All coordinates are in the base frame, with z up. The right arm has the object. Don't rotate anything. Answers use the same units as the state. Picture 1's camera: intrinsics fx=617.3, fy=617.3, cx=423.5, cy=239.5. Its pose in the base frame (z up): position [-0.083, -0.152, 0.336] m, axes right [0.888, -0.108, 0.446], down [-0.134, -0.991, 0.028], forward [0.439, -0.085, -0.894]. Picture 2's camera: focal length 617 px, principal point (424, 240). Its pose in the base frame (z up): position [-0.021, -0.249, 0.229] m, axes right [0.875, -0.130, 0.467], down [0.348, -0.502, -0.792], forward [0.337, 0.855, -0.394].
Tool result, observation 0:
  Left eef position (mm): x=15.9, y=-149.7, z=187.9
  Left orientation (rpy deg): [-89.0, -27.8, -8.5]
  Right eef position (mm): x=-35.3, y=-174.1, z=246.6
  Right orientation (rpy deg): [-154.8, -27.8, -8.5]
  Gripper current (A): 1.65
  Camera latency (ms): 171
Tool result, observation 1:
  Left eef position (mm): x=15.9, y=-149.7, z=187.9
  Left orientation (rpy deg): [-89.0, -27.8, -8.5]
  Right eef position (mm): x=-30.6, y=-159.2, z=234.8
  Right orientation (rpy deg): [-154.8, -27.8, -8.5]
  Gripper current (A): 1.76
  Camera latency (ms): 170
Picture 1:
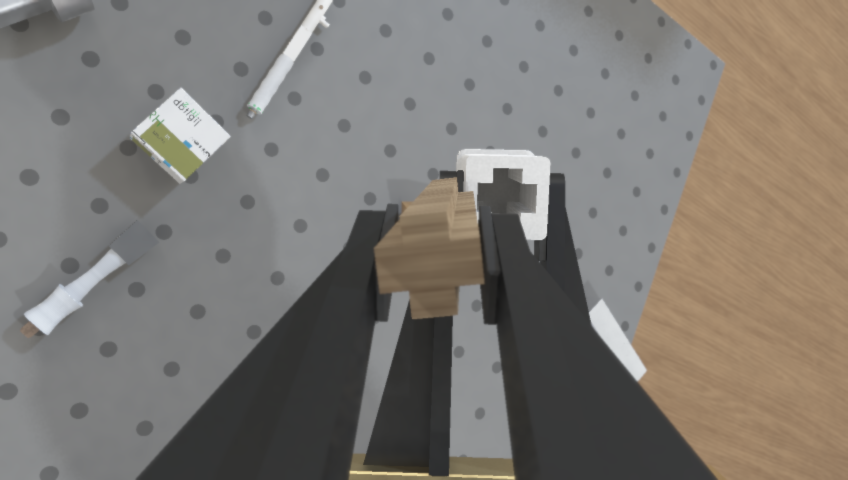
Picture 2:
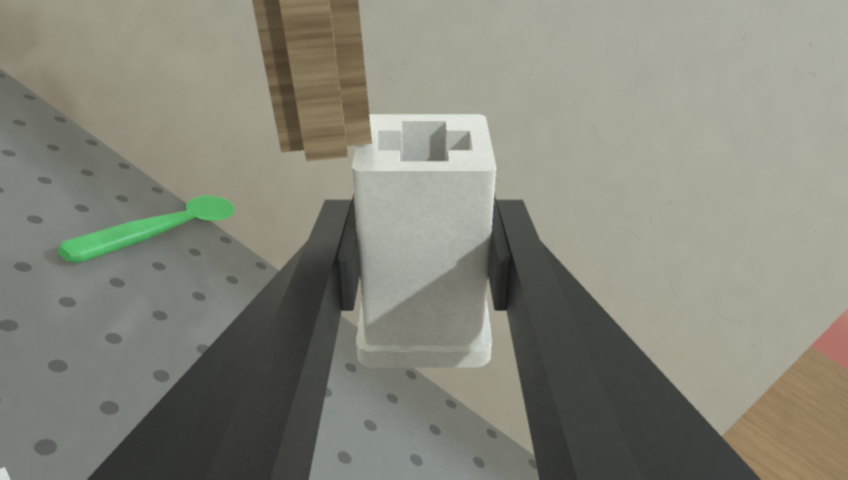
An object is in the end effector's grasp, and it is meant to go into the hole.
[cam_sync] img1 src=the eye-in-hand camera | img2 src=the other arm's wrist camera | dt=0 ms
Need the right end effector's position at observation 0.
x=-35.3, y=-174.1, z=246.6
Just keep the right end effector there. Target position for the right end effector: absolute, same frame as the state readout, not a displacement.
x=-30.6, y=-159.2, z=234.8
